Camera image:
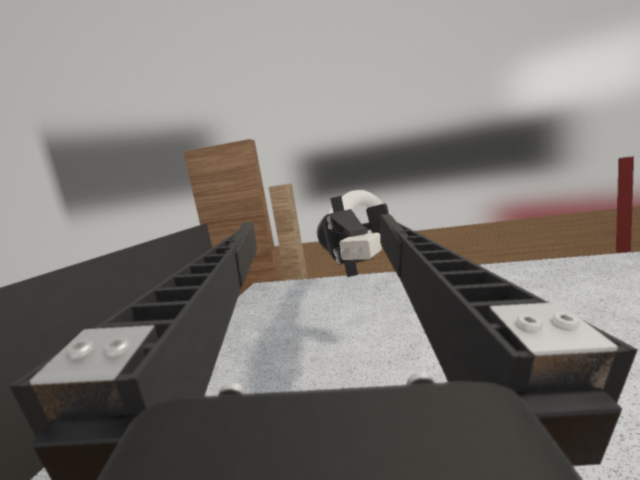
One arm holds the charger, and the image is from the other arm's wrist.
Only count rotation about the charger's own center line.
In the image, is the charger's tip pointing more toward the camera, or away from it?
toward
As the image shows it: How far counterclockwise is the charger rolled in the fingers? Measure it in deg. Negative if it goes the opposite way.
-6
